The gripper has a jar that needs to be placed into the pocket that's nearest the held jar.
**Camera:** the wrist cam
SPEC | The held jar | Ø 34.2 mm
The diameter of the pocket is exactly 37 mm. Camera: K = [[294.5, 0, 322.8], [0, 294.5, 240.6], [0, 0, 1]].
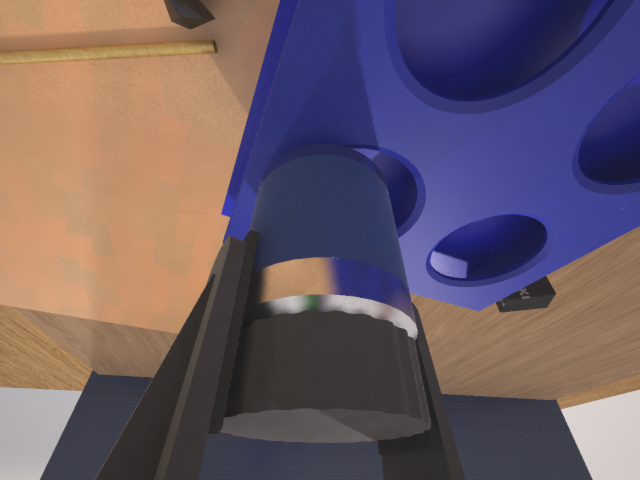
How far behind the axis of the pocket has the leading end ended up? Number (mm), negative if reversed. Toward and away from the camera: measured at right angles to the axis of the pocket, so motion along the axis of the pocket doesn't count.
-5

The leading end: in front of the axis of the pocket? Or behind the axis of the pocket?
in front
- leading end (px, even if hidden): [323, 195]
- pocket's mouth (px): [351, 208]
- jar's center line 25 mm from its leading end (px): [322, 271]
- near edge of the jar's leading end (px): [318, 146]
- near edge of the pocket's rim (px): [352, 152]
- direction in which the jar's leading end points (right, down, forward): [0.00, -0.77, 0.64]
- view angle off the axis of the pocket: 44°

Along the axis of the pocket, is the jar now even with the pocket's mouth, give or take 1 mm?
yes
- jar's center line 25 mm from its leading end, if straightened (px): [322, 271]
